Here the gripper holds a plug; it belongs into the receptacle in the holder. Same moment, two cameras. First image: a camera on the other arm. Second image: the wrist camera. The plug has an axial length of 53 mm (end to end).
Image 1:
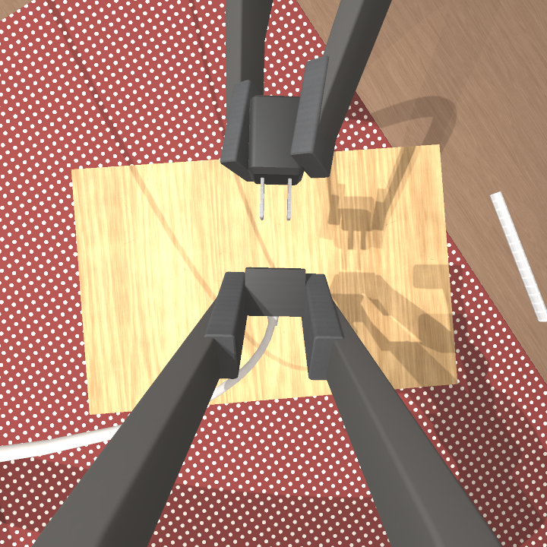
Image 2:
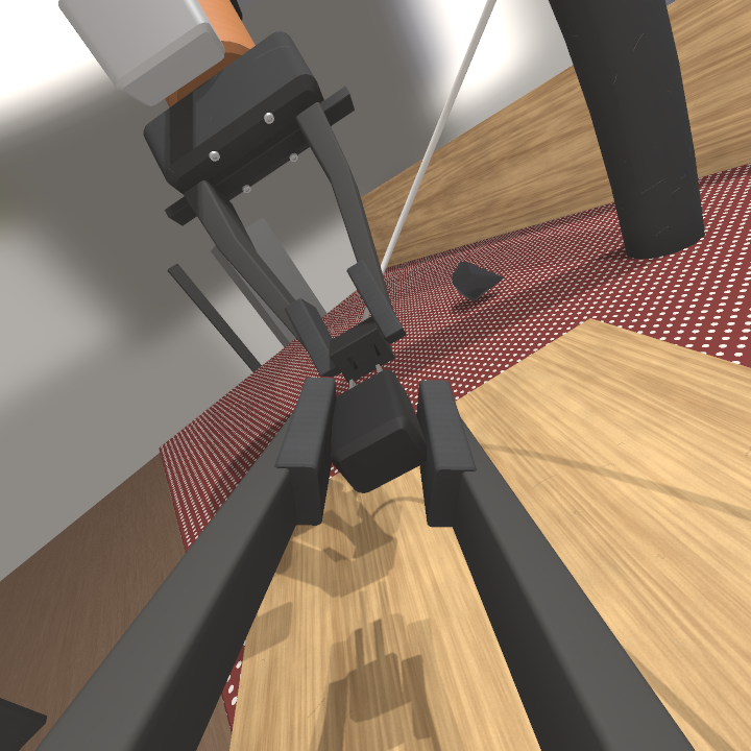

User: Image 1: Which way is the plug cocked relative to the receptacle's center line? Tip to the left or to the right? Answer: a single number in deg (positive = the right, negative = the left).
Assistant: 0.0

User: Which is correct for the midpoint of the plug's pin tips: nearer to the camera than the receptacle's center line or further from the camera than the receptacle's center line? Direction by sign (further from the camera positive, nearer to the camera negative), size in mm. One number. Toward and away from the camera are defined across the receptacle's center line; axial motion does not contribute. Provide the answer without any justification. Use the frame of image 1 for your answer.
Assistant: 0

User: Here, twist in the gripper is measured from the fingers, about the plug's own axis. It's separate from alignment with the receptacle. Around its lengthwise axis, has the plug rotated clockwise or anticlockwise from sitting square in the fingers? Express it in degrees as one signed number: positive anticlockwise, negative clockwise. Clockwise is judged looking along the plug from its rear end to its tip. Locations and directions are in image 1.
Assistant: 31.3

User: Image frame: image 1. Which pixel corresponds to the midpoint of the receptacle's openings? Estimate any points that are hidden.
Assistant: [274, 267]

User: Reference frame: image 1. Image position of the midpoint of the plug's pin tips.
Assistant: [275, 219]

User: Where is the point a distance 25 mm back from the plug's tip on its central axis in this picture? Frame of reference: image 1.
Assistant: [276, 166]

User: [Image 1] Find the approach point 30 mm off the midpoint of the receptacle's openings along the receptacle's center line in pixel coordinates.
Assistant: [275, 203]

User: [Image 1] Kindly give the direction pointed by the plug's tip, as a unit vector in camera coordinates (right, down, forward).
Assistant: [-0.02, 1.00, 0.00]

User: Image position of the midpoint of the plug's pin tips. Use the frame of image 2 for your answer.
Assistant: [367, 377]

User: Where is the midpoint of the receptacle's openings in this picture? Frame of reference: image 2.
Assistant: [364, 356]

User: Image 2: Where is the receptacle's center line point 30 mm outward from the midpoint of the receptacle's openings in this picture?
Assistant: [369, 385]

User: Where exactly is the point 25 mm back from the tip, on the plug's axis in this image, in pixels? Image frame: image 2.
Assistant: [373, 408]

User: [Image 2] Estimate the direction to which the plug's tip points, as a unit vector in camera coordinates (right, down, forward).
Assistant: [-0.12, -0.41, 0.90]

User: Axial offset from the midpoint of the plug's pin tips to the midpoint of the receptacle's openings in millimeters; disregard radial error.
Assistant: 23 mm

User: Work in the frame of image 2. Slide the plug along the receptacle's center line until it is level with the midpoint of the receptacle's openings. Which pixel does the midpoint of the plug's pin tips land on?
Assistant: [364, 356]

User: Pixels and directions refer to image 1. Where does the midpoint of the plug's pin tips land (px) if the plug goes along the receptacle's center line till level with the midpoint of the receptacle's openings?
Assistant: [274, 267]
